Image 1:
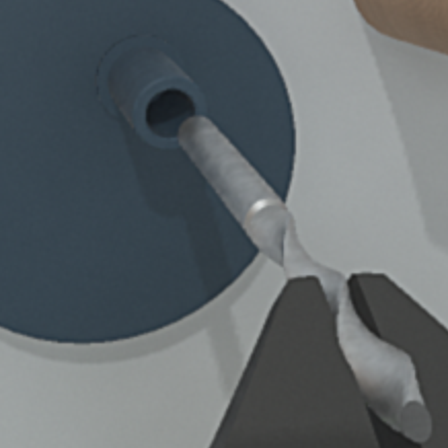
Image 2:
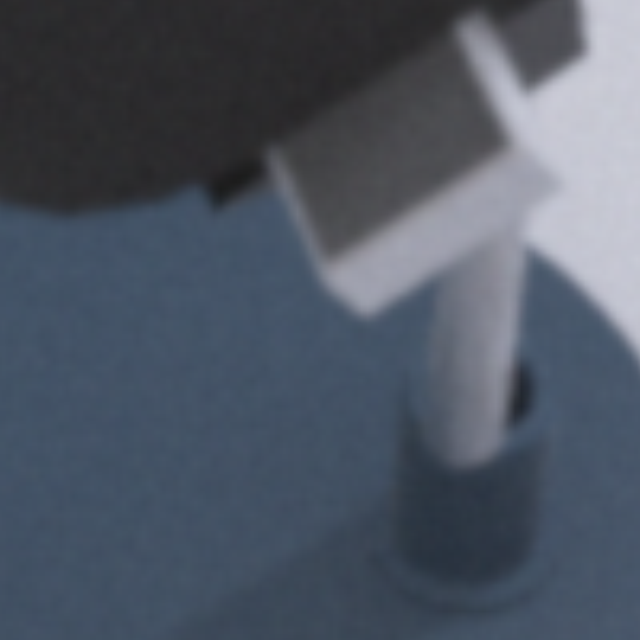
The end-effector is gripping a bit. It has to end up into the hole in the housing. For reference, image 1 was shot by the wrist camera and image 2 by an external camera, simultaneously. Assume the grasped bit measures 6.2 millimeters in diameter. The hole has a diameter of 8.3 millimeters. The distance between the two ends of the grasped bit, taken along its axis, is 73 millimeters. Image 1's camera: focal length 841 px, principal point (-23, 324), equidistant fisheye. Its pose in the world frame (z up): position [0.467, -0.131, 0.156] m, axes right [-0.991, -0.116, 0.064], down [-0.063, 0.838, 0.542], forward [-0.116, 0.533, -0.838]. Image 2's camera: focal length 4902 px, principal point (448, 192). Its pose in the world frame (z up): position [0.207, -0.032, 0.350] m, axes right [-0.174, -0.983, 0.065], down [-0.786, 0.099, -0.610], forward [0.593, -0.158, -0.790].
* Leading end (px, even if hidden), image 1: (195, 133)
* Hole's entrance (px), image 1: (171, 114)
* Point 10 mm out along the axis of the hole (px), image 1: (189, 136)
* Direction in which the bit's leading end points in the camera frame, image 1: [-0.06, -0.54, 0.84]
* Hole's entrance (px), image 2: (481, 388)
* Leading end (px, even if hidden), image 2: (461, 437)
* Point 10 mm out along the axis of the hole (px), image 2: (490, 313)
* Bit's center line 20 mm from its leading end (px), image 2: (479, 286)
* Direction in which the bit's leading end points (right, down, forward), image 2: [-0.07, 0.61, 0.79]
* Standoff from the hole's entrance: 0 mm
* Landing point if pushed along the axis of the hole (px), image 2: (461, 438)
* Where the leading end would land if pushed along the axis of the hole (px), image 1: (194, 132)
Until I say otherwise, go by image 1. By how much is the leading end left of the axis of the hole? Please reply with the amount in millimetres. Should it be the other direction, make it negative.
-4
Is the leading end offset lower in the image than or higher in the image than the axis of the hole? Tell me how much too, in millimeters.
Lower, 3 mm
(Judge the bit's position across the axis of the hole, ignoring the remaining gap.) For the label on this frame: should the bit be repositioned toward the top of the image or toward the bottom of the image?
Top
